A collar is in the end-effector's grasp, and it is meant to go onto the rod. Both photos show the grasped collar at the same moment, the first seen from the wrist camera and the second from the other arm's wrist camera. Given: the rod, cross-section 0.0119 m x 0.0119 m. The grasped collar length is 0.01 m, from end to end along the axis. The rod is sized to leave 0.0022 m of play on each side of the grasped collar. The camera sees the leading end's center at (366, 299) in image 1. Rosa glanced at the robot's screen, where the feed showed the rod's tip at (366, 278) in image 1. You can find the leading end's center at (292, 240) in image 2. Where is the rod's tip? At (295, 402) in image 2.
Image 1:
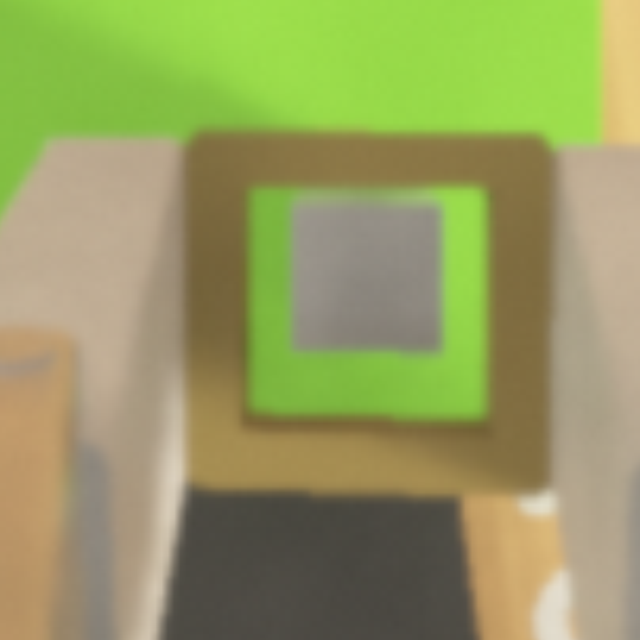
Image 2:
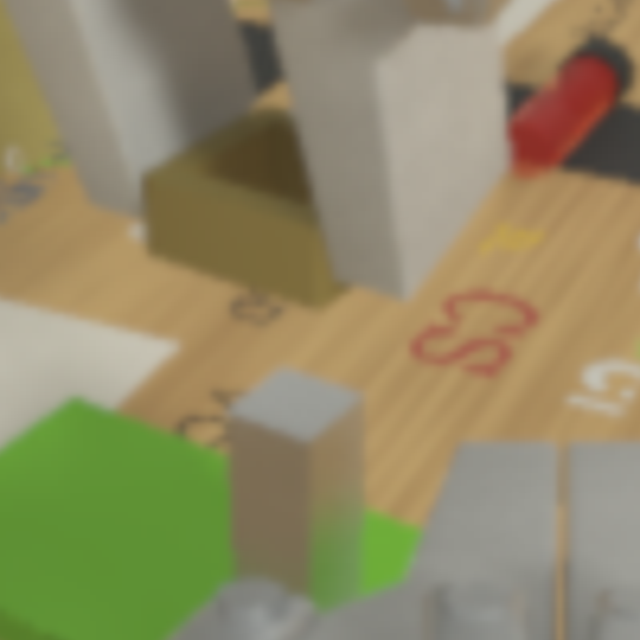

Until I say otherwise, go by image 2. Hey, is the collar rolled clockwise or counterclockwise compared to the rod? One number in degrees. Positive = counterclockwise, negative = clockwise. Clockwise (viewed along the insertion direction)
0
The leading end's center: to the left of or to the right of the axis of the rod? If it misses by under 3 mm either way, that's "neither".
neither
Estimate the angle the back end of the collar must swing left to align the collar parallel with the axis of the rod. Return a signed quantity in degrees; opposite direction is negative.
0
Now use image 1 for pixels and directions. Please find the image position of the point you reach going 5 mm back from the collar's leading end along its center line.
(366, 305)
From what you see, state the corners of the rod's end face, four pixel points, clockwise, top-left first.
(292, 203), (442, 205), (442, 353), (291, 350)
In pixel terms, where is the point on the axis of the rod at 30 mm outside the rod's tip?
(366, 308)
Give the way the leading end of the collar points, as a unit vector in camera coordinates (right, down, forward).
[0.15, 0.03, 0.99]
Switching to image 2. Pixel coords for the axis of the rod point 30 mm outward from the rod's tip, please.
(291, 173)
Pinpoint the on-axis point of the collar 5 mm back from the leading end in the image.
(291, 200)
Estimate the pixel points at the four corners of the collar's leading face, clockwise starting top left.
(141, 256), (266, 177), (438, 226), (322, 314)
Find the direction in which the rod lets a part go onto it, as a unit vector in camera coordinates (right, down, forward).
[0.01, 0.85, 0.53]
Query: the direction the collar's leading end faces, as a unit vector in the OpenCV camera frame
[0.01, 0.84, 0.54]
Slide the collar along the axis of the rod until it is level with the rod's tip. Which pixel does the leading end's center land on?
(294, 402)
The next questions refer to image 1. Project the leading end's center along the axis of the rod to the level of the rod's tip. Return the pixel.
(366, 278)
